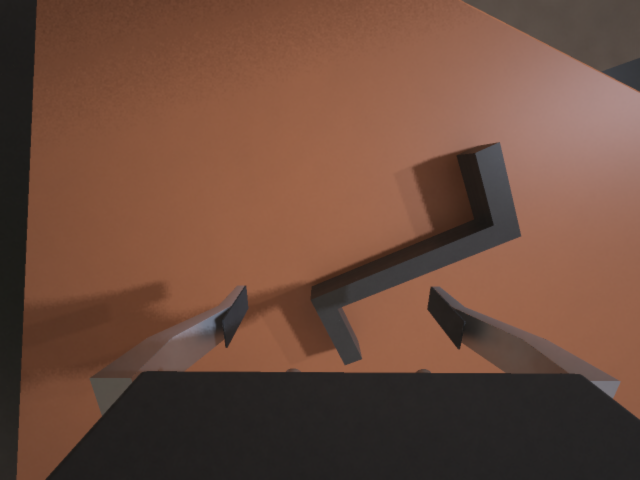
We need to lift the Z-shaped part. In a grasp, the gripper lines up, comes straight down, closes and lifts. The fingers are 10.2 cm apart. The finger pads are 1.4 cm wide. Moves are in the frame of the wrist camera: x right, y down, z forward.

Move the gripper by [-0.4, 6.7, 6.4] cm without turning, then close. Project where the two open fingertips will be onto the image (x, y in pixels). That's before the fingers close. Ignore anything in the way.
[266, 358] and [388, 359]

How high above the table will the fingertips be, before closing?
0.9 cm

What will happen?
A finger catches its edge, and pushes it aside.

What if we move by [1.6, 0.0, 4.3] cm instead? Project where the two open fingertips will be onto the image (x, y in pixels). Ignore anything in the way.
[286, 283] and [423, 283]

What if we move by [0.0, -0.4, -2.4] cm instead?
[230, 301] and [452, 303]
